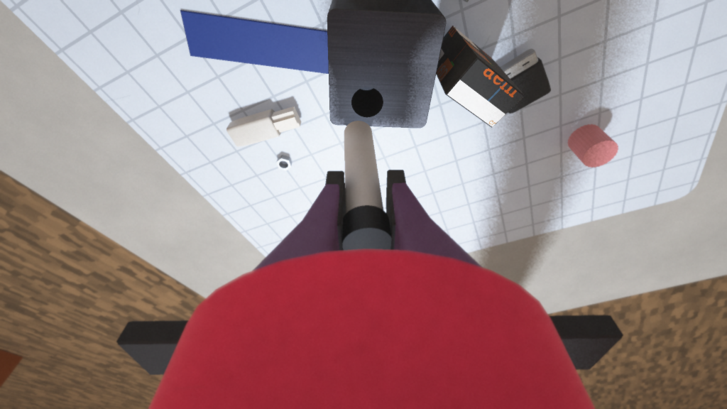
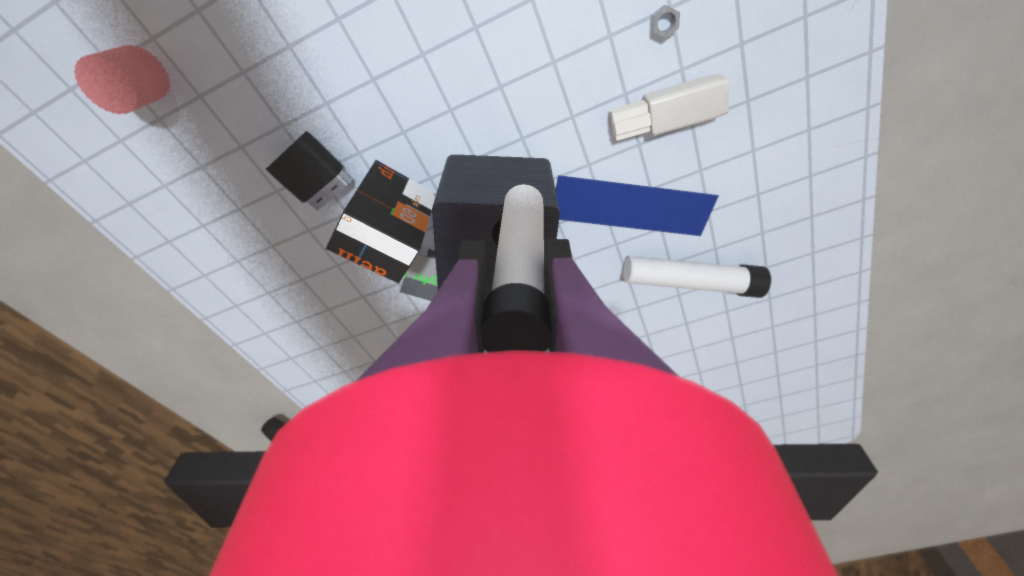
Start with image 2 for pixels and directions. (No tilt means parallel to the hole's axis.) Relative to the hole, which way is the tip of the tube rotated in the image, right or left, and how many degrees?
Right, 3 degrees

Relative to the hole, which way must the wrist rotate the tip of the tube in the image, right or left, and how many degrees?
Left, 3 degrees

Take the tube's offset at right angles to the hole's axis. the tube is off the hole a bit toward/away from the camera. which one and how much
toward, 15 mm

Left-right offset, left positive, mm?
-5 mm

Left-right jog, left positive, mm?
5 mm
